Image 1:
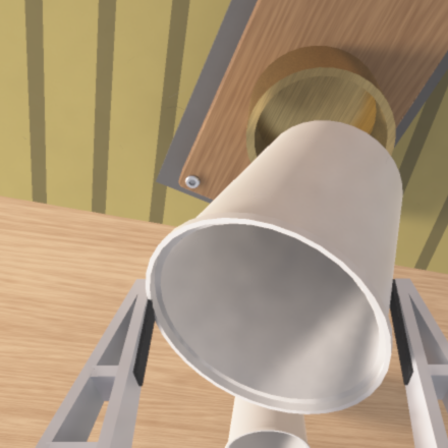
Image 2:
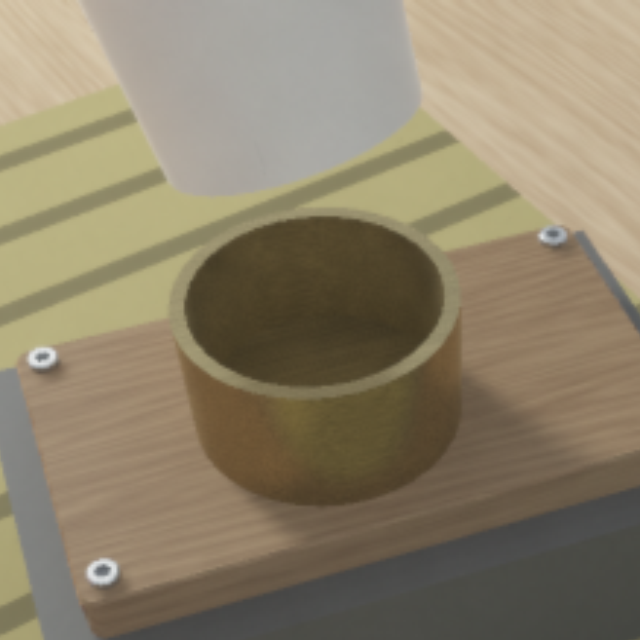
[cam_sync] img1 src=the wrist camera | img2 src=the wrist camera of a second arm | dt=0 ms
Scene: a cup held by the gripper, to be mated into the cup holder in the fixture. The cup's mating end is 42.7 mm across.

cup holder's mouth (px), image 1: (320, 141)
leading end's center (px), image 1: (329, 187)
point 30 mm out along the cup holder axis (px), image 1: (328, 183)
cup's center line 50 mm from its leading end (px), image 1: (273, 300)
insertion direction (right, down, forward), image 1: [-0.01, -0.53, 0.85]
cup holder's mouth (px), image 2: (315, 297)
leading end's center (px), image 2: (293, 132)
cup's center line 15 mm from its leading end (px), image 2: (259, 33)
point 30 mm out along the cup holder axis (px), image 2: (295, 144)
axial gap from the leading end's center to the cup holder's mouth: 32.2 mm
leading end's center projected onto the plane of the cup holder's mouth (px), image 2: (314, 297)
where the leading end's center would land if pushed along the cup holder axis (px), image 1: (320, 141)
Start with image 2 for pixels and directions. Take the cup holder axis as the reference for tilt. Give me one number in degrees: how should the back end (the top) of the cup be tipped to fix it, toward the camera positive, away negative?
+15°
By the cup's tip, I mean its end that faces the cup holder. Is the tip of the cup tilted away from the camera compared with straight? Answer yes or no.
no
